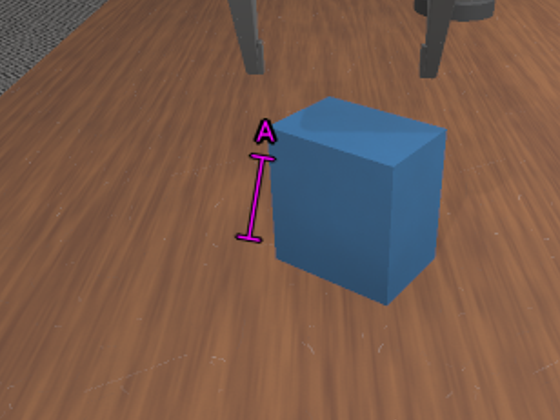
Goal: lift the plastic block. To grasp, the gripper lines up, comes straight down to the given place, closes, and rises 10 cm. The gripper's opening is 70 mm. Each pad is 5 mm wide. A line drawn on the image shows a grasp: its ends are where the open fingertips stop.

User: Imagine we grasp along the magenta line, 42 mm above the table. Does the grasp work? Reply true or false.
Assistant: false
